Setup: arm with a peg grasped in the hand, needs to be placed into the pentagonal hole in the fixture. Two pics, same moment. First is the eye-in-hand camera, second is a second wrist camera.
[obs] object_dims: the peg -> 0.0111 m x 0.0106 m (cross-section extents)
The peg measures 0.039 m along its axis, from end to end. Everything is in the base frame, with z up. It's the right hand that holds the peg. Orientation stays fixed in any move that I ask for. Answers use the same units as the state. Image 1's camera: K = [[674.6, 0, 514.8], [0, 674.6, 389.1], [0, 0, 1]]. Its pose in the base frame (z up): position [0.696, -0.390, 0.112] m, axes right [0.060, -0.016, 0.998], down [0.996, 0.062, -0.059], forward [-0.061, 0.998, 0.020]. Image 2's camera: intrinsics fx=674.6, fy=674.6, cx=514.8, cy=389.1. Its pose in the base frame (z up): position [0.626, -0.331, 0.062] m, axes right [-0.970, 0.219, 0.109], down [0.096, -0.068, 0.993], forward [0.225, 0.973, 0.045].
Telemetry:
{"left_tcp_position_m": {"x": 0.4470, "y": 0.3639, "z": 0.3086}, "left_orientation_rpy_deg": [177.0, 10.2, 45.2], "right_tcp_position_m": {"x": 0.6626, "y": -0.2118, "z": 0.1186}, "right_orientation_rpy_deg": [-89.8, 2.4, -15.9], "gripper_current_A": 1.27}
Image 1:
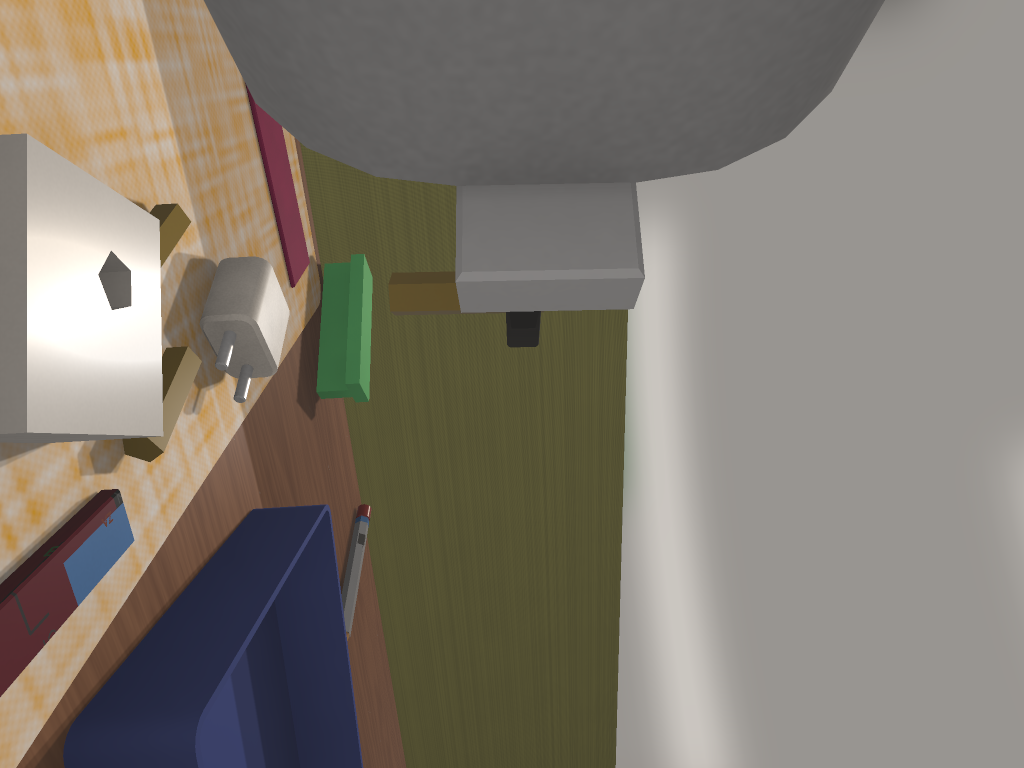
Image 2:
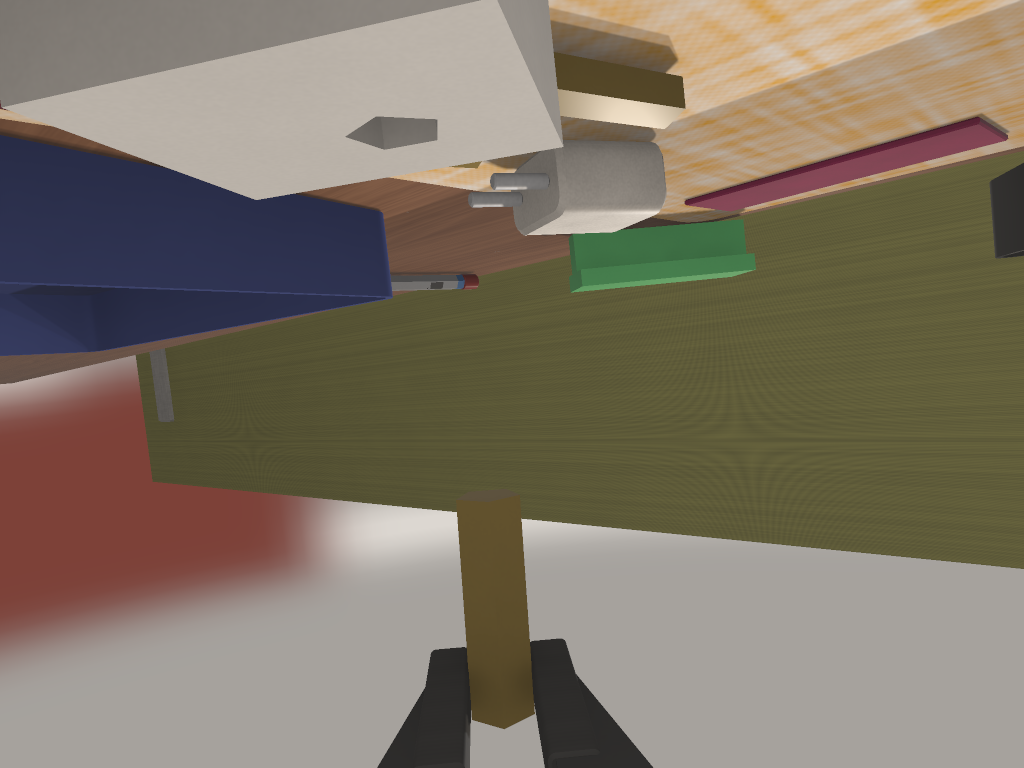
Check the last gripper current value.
1.27 A
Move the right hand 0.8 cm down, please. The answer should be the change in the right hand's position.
{"x": 0.0000, "y": 0.0000, "z": -0.0080}
